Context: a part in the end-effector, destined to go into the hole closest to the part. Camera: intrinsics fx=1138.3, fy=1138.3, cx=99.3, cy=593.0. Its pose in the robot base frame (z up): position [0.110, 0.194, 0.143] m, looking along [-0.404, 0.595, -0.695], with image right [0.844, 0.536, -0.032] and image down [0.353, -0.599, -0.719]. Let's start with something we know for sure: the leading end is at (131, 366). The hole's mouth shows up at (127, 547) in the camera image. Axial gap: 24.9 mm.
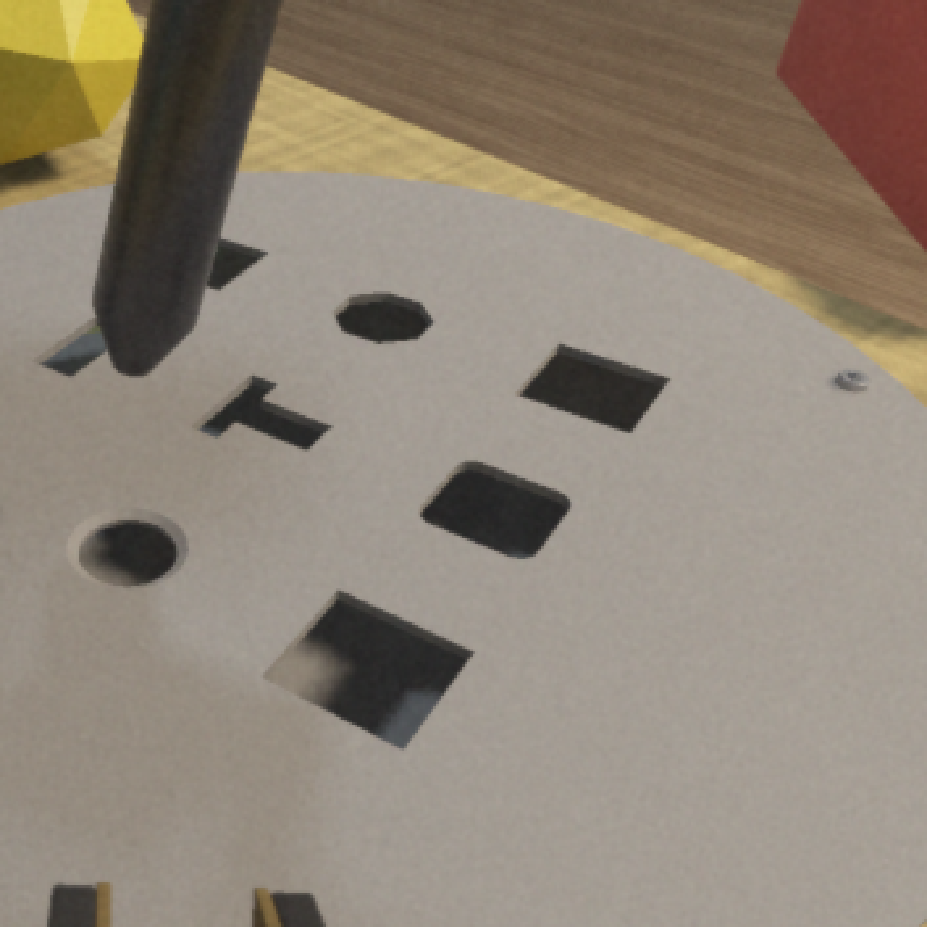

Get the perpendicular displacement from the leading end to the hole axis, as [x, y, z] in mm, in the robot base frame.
[3.0, -6.6, 0.0]
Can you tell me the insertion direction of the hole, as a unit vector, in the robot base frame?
[0.00, 0.00, -1.00]
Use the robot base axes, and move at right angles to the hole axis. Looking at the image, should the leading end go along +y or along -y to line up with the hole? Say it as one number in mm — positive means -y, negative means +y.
+6.6
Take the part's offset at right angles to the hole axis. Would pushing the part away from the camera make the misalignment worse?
Yes
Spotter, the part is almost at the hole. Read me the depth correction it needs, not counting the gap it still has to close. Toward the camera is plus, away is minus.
+7.2 mm
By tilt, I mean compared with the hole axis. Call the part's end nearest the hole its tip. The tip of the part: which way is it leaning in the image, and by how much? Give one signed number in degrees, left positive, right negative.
12°
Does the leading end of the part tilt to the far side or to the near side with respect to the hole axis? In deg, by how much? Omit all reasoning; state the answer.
2 degrees to the near side
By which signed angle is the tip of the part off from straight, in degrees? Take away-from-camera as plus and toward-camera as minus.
-2°
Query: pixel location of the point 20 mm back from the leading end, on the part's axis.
(165, 219)
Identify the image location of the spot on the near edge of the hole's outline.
(127, 581)
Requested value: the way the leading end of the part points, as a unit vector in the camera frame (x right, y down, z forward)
[-0.18, 0.73, 0.66]
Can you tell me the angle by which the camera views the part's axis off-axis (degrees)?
60
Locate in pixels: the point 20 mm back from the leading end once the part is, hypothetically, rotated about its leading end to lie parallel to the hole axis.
(129, 219)
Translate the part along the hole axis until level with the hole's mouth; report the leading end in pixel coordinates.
(133, 513)
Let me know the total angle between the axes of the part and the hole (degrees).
13
